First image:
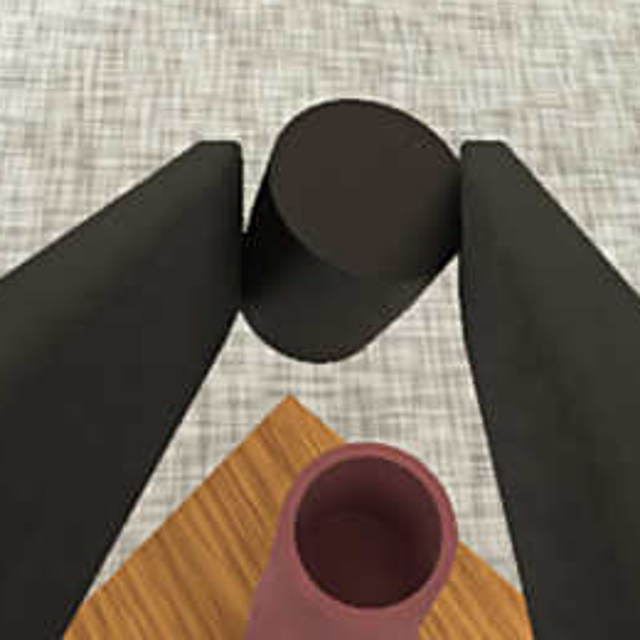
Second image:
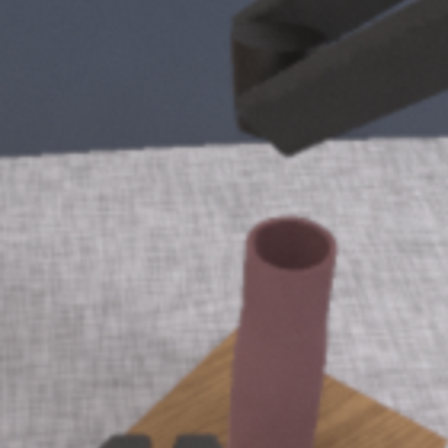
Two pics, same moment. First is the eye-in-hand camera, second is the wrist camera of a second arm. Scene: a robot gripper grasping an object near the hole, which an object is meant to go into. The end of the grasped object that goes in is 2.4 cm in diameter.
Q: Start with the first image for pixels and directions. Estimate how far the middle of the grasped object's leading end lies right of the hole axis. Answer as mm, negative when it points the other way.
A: -18
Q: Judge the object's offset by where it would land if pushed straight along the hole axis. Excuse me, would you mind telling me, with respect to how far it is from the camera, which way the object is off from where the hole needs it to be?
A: Too far from the camera
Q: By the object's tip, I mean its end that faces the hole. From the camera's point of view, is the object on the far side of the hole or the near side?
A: The far side
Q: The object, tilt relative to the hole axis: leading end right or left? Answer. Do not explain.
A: Left
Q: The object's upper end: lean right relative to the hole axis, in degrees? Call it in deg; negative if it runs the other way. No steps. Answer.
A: 10
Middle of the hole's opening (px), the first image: (369, 529)
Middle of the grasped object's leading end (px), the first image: (311, 290)
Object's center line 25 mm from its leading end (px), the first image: (371, 189)
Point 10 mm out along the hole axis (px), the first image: (377, 507)
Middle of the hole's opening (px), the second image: (291, 244)
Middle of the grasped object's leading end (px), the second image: (273, 124)
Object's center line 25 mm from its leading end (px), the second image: (278, 38)
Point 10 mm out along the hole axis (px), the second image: (294, 220)
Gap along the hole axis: 57 mm
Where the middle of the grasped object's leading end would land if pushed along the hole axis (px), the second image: (261, 277)
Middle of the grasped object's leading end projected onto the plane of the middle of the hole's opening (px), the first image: (277, 459)
